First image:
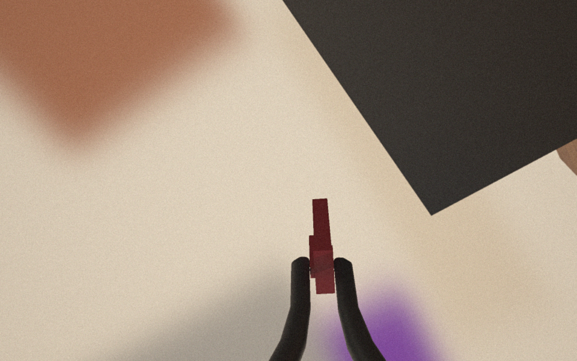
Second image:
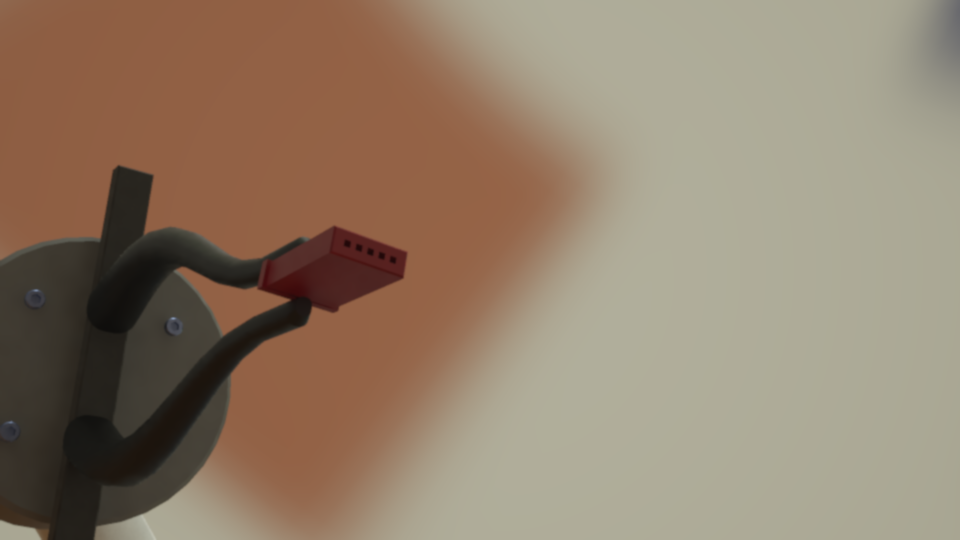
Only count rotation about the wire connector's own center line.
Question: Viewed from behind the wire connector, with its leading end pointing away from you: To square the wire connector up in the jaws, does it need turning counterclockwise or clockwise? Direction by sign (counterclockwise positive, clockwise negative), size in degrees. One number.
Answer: -5
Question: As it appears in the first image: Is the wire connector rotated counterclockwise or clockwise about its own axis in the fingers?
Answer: Counterclockwise
